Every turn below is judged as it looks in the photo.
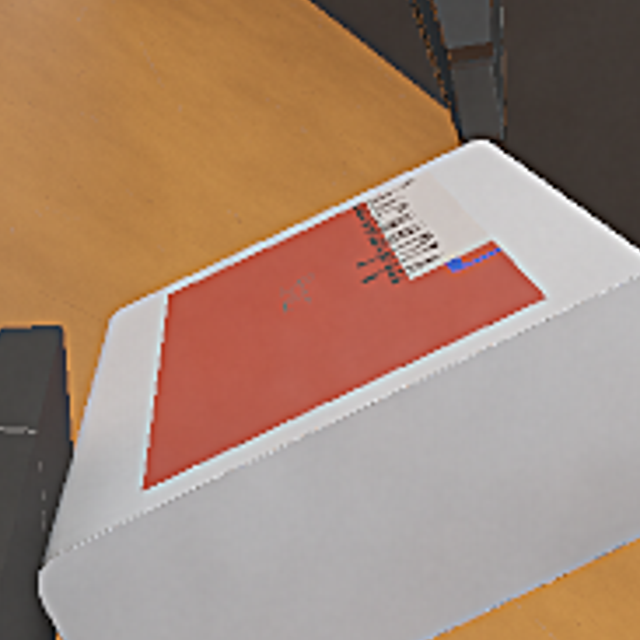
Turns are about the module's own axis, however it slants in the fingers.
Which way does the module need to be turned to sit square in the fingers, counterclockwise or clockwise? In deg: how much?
25° clockwise

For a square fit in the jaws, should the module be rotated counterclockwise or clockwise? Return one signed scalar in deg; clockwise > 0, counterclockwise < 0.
25
